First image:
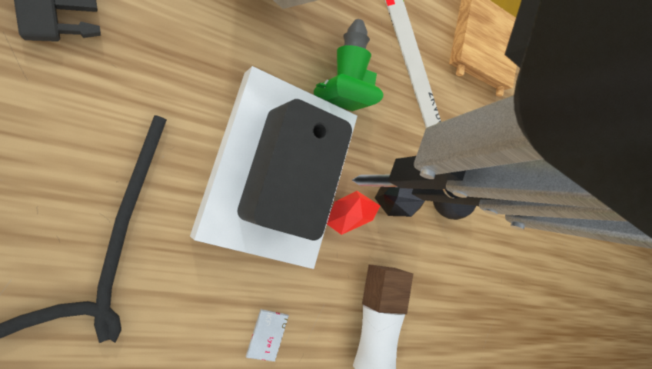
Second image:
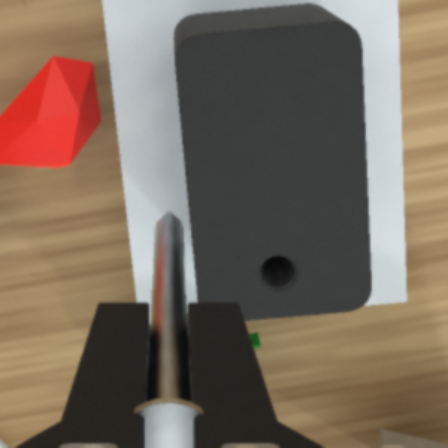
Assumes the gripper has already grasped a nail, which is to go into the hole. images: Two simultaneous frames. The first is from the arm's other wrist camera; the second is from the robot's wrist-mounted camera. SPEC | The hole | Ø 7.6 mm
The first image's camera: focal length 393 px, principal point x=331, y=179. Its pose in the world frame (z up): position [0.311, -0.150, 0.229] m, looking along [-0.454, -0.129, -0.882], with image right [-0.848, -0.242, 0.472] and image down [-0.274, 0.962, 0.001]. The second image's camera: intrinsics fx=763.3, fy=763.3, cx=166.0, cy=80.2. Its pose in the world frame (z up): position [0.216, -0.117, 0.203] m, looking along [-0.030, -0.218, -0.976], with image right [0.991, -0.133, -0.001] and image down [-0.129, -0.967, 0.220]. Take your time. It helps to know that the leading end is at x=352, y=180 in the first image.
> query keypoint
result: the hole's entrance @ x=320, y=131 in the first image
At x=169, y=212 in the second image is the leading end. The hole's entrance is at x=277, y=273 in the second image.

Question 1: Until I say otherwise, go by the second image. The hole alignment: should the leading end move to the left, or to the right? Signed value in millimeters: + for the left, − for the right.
-20.8

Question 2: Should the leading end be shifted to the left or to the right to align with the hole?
right

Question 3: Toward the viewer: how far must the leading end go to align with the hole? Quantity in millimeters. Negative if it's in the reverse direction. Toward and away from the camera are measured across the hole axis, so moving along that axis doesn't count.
-21.2

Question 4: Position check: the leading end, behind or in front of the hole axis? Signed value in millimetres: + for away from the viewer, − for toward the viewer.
-21.2
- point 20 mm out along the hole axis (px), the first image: x=339, y=126
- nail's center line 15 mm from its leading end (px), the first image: x=368, y=180
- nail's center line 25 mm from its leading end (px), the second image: x=169, y=267
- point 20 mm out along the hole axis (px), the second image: x=292, y=320
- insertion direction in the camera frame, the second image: [0.00, -0.22, 0.98]
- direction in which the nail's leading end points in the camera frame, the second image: [0.00, -0.22, 0.98]
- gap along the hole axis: 7.0 mm
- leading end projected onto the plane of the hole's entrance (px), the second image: x=169, y=200
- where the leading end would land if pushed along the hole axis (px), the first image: x=345, y=180

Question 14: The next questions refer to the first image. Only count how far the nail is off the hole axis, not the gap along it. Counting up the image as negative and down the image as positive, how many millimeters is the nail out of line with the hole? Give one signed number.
+27.2 mm

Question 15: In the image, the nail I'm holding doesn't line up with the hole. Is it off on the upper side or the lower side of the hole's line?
lower
